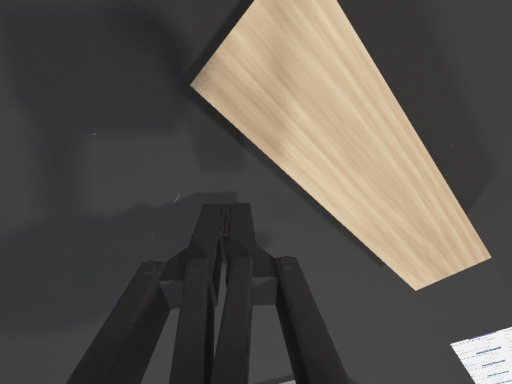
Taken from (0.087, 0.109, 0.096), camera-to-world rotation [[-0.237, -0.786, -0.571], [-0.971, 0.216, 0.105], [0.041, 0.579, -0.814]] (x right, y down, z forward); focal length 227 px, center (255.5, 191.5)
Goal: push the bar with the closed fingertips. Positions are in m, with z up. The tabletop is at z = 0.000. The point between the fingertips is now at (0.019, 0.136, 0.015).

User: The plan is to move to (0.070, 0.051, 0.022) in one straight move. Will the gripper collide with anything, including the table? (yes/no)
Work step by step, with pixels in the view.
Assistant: Path of the gripper's tip: (228, 217) to (461, 40)
Height above the table: 0.015 m to 0.022 m
After 0.025 m, a finger hits the bar at (296, 179).
Answer: yes

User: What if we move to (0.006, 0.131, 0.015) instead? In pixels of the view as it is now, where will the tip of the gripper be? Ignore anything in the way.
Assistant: (245, 233)

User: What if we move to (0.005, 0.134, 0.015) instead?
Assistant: (240, 235)

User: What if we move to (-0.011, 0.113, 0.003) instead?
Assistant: (282, 232)

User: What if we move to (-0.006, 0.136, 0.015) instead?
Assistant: (242, 250)
